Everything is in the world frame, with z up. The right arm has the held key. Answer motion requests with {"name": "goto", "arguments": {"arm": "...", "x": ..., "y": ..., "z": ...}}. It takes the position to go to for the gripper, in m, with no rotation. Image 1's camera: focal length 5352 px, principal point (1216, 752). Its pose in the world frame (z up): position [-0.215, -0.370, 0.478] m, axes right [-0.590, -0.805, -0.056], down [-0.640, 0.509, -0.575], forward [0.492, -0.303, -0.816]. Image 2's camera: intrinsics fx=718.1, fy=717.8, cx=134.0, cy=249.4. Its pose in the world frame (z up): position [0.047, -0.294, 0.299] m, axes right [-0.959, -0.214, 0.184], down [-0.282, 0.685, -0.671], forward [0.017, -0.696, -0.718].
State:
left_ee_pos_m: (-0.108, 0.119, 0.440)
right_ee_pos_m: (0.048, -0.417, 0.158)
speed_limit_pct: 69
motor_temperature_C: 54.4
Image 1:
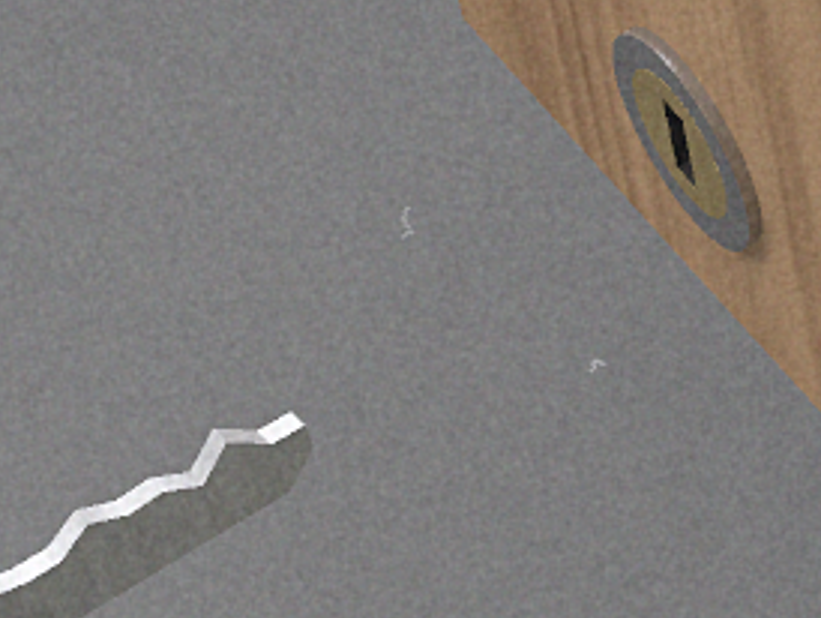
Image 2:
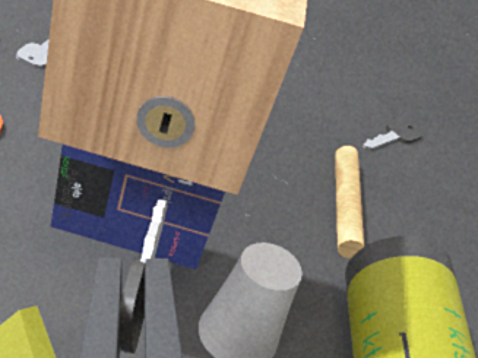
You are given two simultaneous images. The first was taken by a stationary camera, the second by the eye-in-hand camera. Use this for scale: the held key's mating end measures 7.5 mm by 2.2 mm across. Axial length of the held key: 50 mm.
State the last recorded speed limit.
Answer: 69%
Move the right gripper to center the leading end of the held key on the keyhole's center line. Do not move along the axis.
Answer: {"name": "goto", "arguments": {"arm": "right", "x": 0.054, "y": -0.417, "z": 0.158}}
